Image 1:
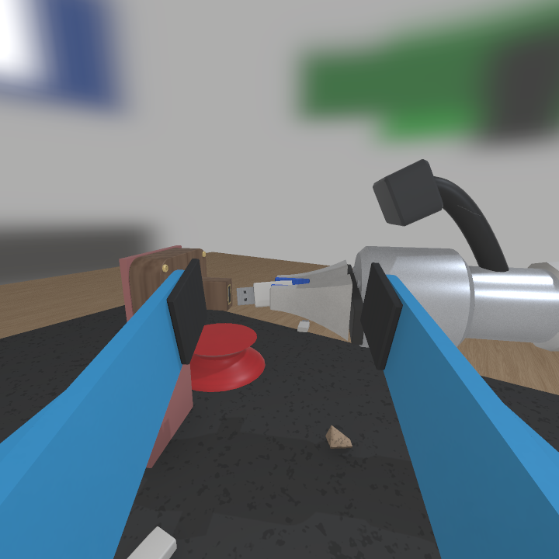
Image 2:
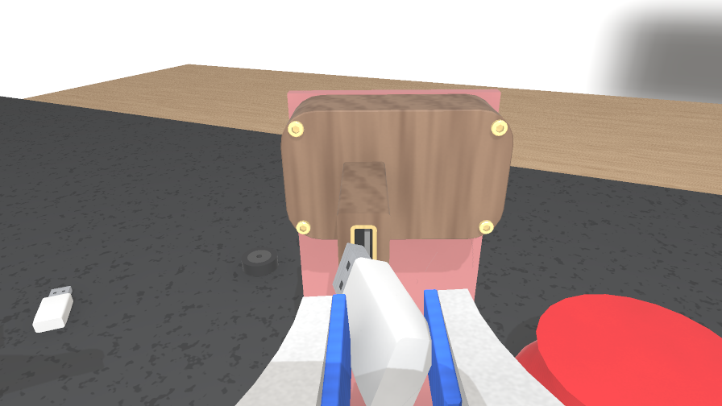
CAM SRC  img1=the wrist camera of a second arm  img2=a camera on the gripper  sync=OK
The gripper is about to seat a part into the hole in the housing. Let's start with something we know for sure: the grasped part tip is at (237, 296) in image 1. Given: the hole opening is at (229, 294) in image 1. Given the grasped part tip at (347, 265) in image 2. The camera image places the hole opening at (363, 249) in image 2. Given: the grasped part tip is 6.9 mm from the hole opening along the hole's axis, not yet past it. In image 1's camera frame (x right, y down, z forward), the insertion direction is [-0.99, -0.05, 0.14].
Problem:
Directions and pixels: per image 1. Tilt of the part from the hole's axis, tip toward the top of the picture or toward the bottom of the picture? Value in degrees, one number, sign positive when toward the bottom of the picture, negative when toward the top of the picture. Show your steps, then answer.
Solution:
Tip at (237, 296)
20 mm back along its center line: (265, 294)
If it were straight, that would be at (265, 298)
The difference has a component of 4.1 px toward the top of the picture
At about 1.43 px/mm, that's 4.1 / 1.43 = 2.9 mm
Its back end leans asin(2.9 / 20) = 8° that way, so its tip points toward the bottom of the picture
=> 8
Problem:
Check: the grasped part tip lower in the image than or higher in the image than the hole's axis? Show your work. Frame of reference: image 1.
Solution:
Tip at (237, 296), hole at (229, 294)
Gap along the axis ≈ 6.9 mm
Pushed straight in, it lands at (227, 296)
Its miss has a component of 2.0 px toward the bottom of the picture
Scale that way ≈ 1.4 px/mm
Offset = 2.0 / 1.4 = 1.4 mm
=> Lower
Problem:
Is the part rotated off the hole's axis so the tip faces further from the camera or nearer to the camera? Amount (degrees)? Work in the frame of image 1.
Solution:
Nearer, 15°
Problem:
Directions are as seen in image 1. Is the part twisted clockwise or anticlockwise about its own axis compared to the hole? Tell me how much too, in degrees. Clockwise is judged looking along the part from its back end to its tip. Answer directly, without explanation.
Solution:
Clockwise, 21°
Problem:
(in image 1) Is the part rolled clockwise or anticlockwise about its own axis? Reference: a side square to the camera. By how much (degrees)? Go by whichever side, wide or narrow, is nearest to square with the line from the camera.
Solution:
Can't tell exactly from this view: somewhere between 19° clockwise and 9° anticlockwise. I'd look again from closer, or from another side.
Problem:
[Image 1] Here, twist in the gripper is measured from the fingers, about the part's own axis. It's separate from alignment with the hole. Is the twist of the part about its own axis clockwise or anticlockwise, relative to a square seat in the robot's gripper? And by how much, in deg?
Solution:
Clockwise, 24°
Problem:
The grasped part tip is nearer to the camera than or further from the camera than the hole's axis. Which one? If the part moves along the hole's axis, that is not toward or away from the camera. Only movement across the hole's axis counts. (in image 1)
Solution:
Nearer
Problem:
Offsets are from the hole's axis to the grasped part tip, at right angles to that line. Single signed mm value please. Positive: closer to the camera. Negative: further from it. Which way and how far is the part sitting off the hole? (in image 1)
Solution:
3.7
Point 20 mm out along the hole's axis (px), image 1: (256, 295)
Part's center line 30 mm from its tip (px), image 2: (386, 343)
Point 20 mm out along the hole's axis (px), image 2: (363, 297)
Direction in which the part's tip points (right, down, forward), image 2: [-0.27, -0.37, 0.89]
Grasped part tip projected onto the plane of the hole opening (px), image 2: (348, 250)
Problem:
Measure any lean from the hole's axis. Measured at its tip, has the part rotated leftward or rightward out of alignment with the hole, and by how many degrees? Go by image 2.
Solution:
Leftward, 16°
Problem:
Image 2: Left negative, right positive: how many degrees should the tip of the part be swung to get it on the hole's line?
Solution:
16°
